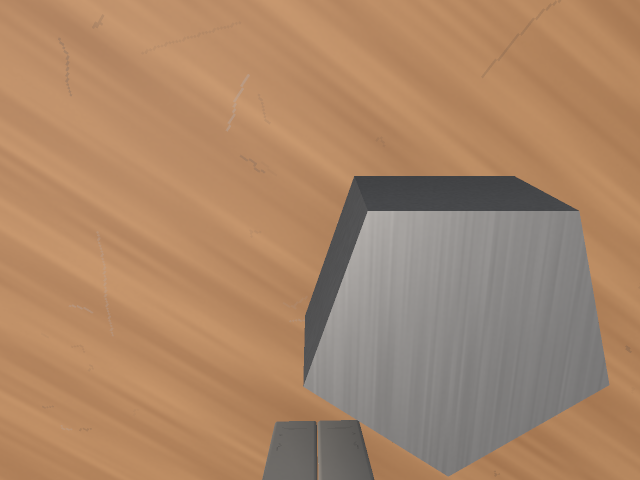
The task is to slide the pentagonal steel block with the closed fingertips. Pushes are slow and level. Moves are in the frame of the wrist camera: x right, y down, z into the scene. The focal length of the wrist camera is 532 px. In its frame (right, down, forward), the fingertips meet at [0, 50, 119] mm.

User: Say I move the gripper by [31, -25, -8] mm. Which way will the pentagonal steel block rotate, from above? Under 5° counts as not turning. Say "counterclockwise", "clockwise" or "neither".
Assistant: counterclockwise

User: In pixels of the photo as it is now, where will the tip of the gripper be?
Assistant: [465, 362]

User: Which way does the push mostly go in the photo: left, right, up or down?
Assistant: right
